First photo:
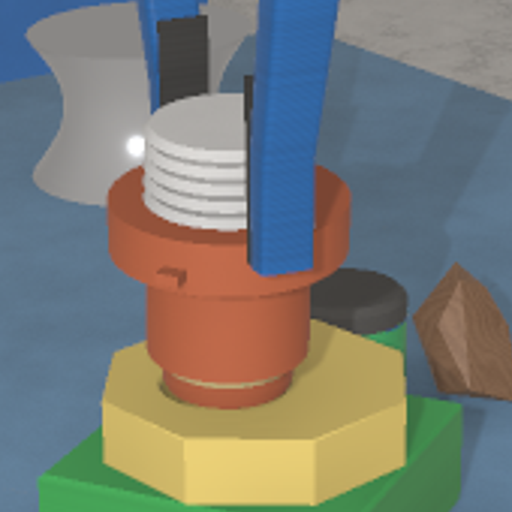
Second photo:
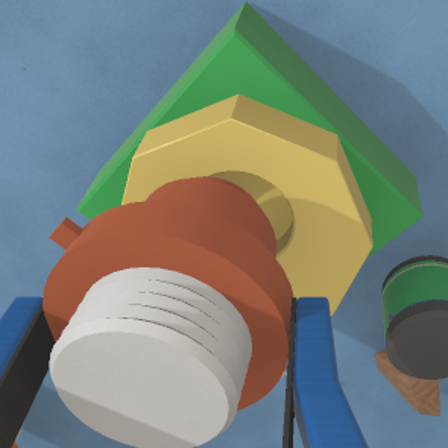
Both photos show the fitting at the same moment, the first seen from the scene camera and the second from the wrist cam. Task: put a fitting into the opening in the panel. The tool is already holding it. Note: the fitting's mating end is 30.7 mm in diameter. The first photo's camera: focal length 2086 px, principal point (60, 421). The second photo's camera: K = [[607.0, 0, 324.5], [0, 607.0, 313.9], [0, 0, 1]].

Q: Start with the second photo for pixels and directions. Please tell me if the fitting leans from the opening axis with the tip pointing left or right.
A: Right

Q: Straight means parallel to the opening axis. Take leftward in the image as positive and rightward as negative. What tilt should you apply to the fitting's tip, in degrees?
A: 4°

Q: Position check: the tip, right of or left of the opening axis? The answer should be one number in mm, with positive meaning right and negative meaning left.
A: -6.4

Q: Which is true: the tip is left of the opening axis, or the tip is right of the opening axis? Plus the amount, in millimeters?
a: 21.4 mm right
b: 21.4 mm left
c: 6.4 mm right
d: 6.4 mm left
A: d
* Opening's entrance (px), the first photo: (225, 381)
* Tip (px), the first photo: (227, 379)
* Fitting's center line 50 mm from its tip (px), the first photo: (228, 181)
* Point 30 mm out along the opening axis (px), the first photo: (222, 263)
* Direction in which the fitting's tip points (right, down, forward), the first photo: [0.03, 0.87, 0.48]
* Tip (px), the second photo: (214, 223)
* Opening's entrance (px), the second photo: (238, 222)
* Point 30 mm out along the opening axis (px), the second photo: (223, 287)
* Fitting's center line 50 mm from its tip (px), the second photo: (162, 347)
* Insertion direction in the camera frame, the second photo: [0.02, -0.66, 0.75]
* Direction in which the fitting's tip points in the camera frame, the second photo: [0.09, -0.65, 0.75]
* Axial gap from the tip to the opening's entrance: 3.3 mm
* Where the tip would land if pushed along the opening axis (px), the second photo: (216, 217)
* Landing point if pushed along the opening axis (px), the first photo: (227, 392)
